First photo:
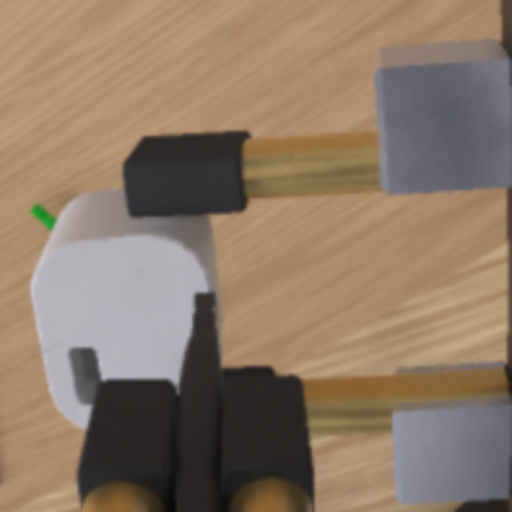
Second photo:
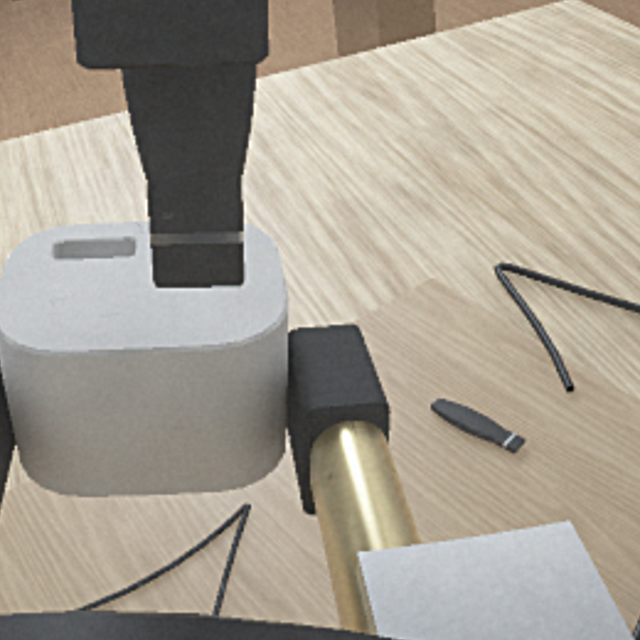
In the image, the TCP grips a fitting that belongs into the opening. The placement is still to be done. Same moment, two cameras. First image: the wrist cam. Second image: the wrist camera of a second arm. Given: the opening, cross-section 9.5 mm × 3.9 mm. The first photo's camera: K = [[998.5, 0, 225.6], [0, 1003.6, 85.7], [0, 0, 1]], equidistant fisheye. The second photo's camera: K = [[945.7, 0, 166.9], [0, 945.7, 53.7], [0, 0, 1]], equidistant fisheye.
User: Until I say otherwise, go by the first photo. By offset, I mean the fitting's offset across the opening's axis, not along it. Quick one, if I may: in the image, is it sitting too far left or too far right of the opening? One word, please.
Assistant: right
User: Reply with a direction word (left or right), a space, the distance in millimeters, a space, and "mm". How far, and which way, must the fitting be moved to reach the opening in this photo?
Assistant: left 14.6 mm
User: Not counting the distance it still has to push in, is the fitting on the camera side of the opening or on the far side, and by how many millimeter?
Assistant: On the camera side, 16.1 mm.
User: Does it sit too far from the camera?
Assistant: No.
